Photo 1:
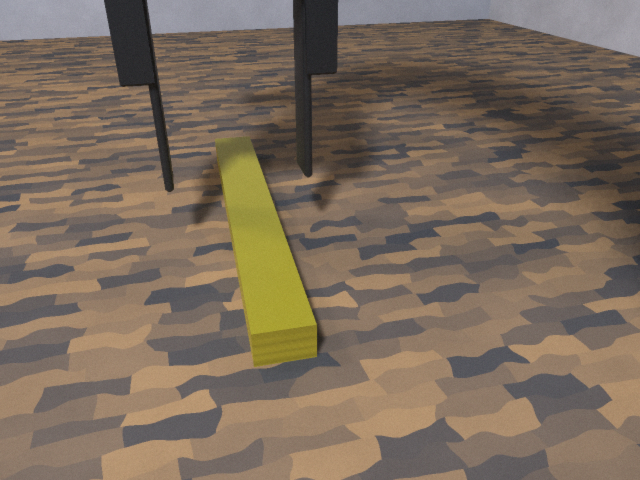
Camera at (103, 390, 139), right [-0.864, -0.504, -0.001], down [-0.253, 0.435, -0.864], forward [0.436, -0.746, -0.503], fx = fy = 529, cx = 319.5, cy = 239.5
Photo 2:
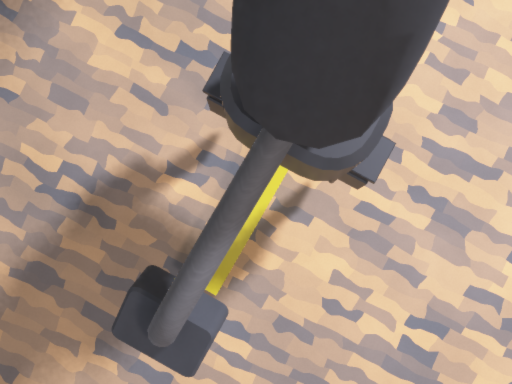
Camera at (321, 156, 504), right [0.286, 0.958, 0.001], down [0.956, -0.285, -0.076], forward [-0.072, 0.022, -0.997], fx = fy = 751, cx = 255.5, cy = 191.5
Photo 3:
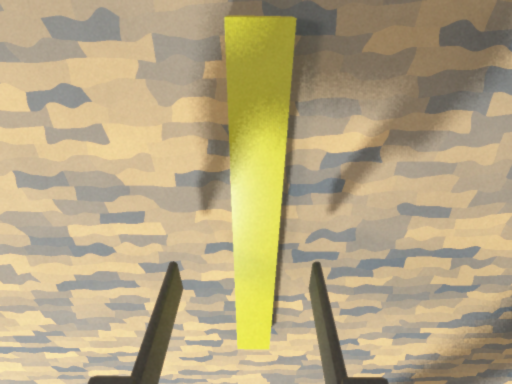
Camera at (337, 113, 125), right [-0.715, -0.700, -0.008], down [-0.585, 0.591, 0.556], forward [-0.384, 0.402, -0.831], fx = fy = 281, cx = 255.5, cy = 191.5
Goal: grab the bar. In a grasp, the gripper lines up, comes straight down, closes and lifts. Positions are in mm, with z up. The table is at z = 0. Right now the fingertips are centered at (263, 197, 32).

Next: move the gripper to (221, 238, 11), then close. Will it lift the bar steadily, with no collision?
Yes.
